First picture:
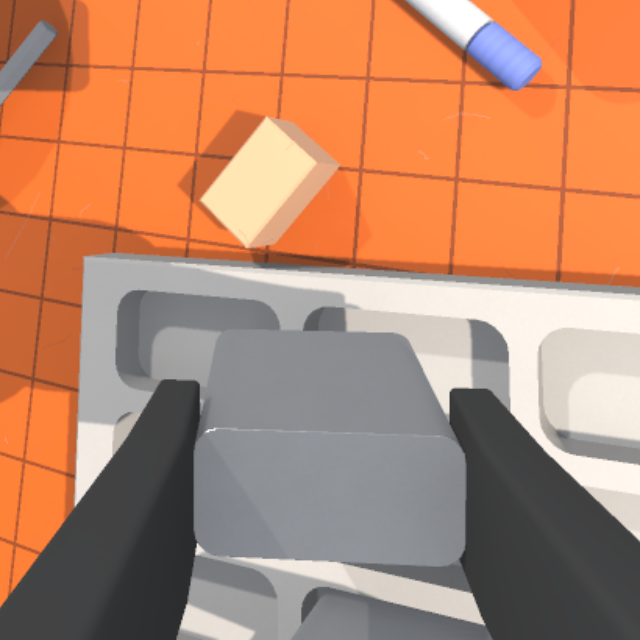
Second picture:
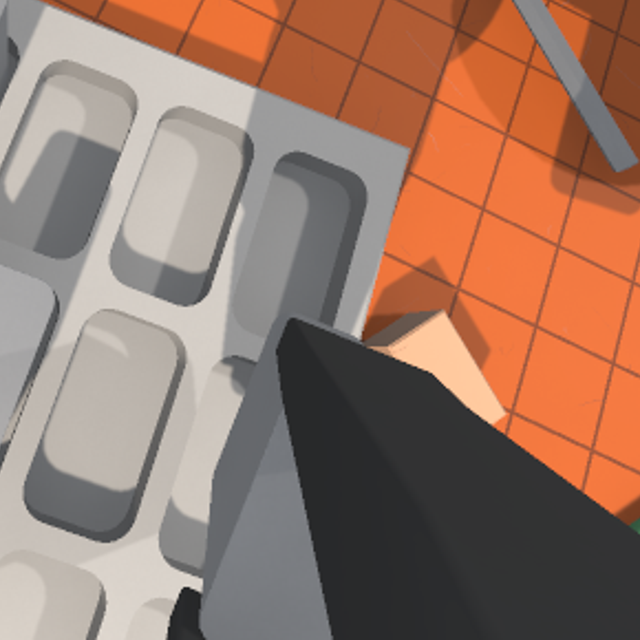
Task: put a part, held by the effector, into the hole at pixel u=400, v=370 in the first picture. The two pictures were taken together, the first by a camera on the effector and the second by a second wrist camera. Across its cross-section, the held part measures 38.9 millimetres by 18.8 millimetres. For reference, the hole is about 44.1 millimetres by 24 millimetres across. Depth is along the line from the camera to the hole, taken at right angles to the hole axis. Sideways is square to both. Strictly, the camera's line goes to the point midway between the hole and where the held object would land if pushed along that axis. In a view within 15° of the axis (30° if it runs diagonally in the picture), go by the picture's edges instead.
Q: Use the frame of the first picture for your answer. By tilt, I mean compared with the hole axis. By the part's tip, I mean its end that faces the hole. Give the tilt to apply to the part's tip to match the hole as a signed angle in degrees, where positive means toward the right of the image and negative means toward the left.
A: +21°

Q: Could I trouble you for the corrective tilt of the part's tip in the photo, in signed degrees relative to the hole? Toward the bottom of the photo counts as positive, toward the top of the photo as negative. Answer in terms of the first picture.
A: +9°

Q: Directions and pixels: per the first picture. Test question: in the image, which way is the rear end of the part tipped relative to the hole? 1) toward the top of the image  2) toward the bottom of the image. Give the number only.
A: 2

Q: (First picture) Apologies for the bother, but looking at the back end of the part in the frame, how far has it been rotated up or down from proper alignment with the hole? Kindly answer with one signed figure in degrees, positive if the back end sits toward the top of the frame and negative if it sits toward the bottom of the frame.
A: -9°

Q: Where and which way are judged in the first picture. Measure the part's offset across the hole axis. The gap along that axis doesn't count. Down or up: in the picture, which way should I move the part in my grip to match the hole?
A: down

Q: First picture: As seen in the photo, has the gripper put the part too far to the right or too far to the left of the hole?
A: It has put it too far to the left.

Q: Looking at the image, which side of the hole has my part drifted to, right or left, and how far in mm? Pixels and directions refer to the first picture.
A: Left, 12.7 mm

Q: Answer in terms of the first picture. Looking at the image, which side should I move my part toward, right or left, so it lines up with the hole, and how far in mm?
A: Right, 12.7 mm
